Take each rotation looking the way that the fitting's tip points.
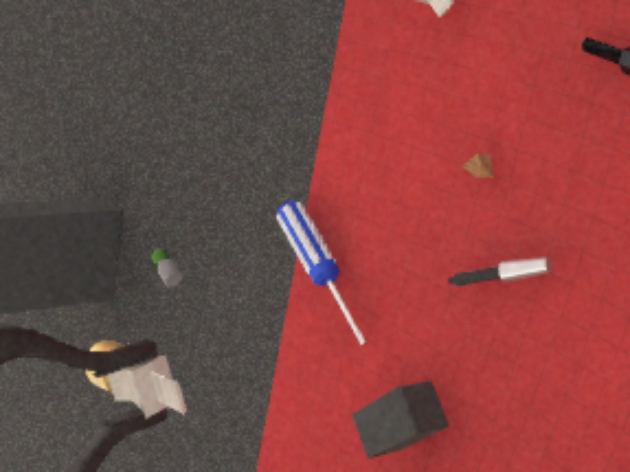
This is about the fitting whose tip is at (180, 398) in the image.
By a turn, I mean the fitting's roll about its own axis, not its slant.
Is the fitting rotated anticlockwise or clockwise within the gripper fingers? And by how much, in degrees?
7° clockwise
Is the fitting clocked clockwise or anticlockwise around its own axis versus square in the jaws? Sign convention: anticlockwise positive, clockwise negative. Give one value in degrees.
-7
